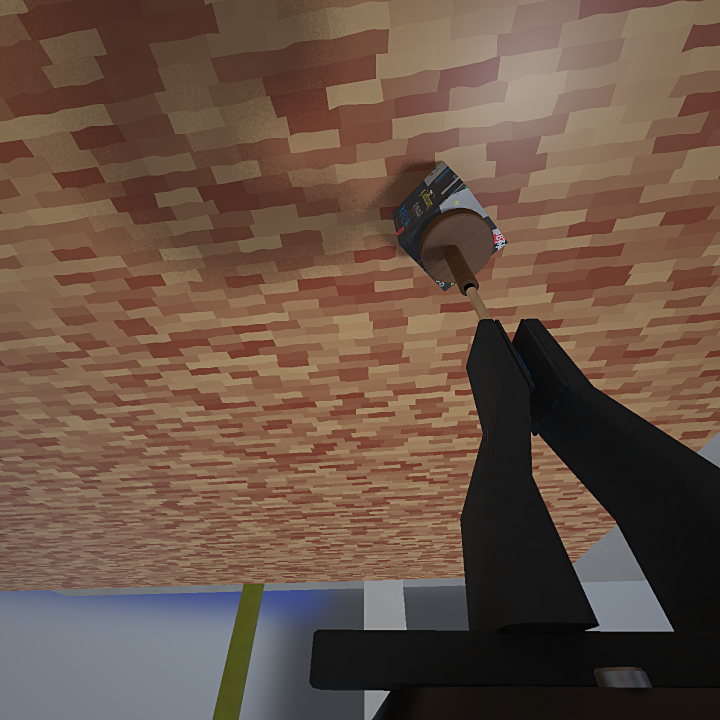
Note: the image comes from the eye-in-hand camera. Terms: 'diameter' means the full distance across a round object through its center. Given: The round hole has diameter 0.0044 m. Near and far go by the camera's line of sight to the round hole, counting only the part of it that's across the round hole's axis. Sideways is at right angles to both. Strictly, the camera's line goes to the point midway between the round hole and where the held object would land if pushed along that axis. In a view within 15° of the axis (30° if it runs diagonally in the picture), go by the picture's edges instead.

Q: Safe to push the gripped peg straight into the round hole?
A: Yes. It's lined up and straight, so push it straight in.
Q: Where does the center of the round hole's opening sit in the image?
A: [469, 287]
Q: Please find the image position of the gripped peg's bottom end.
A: [471, 291]
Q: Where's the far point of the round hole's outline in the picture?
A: [471, 291]
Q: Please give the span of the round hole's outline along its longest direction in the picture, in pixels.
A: 11 px
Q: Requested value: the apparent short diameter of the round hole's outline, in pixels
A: 8 px
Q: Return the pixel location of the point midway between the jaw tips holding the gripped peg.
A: [500, 345]
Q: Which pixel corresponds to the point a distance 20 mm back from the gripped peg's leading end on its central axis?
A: [485, 318]
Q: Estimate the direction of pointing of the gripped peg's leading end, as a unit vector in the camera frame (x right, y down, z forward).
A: [0.00, -0.67, 0.74]
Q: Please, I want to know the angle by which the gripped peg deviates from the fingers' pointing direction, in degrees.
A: 1°
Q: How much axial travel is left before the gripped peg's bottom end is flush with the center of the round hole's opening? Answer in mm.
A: 3 mm
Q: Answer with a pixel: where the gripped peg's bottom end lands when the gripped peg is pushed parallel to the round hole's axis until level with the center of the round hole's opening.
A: [469, 287]
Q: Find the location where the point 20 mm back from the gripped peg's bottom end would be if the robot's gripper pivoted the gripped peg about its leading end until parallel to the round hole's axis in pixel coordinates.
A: [485, 318]
